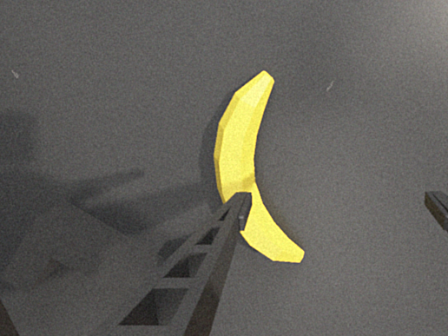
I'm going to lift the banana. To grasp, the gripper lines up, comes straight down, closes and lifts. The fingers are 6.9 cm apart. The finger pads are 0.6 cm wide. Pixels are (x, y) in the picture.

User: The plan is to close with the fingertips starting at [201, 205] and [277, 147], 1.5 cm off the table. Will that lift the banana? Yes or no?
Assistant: No
